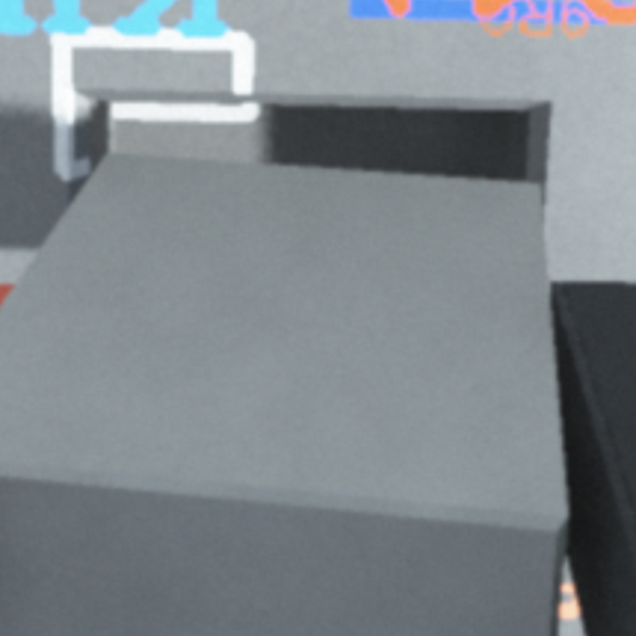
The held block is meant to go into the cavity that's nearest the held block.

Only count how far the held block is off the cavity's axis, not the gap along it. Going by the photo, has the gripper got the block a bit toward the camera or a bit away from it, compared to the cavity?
A bit away from the camera, 0.7 mm.

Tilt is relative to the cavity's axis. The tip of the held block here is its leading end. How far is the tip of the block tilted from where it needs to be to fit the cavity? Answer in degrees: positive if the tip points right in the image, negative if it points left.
+7°

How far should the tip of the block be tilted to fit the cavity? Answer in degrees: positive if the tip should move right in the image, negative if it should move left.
-7°

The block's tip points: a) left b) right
b

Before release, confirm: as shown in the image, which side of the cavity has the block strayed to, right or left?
Right
